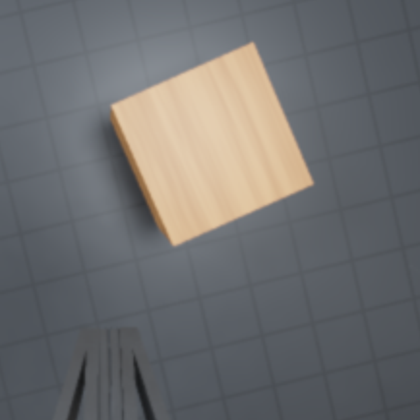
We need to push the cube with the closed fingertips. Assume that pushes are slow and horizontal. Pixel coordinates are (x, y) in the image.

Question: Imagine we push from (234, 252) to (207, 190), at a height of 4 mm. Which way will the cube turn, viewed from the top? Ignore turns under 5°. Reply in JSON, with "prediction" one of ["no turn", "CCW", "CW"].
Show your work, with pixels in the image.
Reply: In the image, it goes mostly up.
The center of mass is at (199, 147). Projected to the push's height, it's at (190, 148).
The push's line passes through the center of mass.
Pushing up, through the center of mass, slides it with almost no turn.
Answer: {"prediction": "no turn"}
